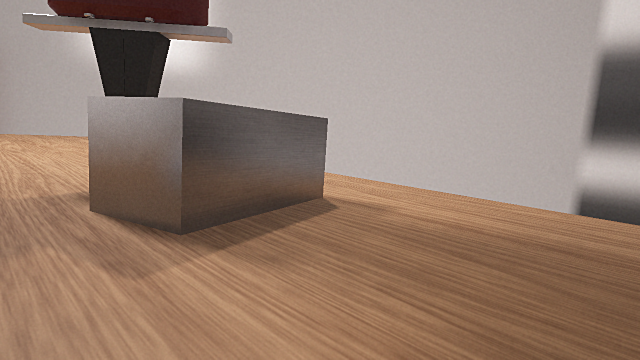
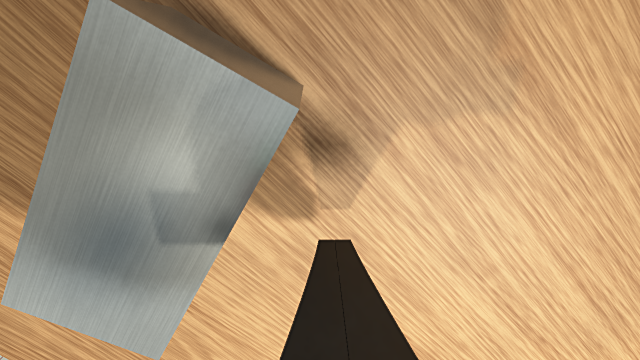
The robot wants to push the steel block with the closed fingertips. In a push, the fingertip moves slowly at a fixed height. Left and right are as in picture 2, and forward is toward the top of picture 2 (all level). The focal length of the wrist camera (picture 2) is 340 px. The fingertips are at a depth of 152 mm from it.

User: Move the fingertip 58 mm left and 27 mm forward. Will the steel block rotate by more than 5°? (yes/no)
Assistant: no

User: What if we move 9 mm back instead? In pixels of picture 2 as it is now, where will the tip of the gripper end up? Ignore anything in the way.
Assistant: (333, 267)

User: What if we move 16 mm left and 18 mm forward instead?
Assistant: (297, 216)

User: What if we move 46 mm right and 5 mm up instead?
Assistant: (441, 256)
